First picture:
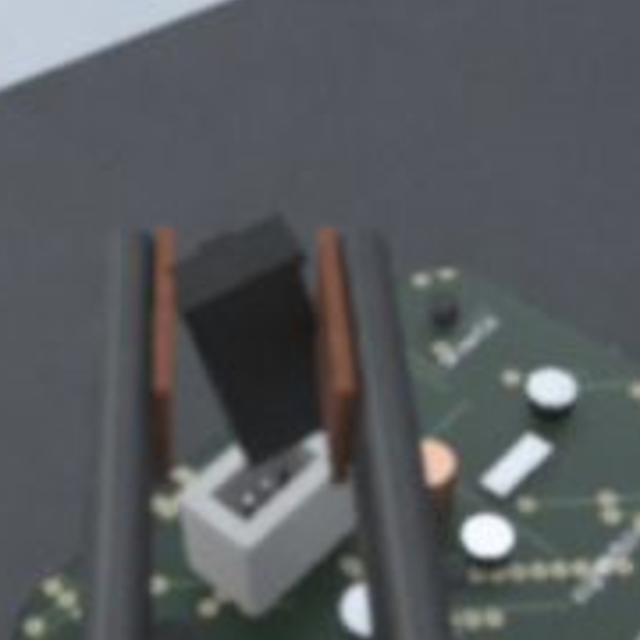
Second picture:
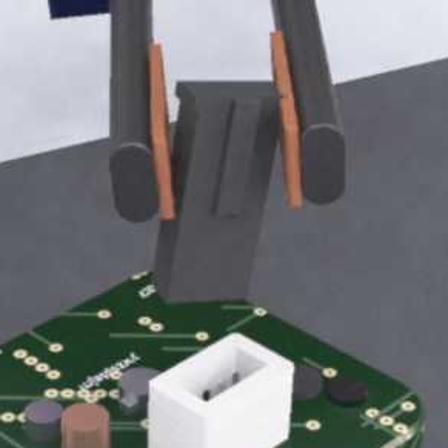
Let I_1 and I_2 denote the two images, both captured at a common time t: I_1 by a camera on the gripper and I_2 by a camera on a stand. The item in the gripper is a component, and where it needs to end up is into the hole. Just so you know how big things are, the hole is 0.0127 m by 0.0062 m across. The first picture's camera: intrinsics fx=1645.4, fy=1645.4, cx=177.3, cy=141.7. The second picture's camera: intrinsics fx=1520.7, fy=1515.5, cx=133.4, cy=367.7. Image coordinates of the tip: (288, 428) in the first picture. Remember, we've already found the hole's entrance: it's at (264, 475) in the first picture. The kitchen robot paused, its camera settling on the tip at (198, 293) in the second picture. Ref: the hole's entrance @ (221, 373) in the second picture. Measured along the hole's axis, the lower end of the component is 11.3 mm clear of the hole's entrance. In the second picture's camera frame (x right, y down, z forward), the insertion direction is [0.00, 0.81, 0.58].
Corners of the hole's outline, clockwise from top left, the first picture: (207, 494), (282, 429), (321, 455), (246, 523)
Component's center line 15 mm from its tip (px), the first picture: (260, 347)
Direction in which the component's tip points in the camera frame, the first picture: [0.24, 0.68, 0.70]
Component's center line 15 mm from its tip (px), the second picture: (216, 191)
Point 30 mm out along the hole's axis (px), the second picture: (230, 181)
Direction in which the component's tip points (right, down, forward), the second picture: [-0.14, 0.87, 0.48]
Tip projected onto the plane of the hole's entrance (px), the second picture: (196, 361)
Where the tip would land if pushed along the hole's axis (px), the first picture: (295, 493)
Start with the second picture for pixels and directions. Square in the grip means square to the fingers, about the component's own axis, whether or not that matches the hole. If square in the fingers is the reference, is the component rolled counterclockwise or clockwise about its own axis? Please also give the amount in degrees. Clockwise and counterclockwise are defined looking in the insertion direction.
Counterclockwise, 23°
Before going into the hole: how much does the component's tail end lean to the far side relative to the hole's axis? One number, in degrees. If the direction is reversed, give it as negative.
7
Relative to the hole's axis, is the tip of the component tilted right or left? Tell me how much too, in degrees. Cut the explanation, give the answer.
Left, 7°
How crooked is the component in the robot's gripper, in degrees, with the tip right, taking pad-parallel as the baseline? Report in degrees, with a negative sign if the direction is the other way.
-14
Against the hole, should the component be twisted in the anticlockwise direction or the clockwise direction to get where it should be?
anticlockwise
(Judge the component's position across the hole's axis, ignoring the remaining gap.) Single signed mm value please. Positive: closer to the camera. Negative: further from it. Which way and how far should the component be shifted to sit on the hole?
2.8
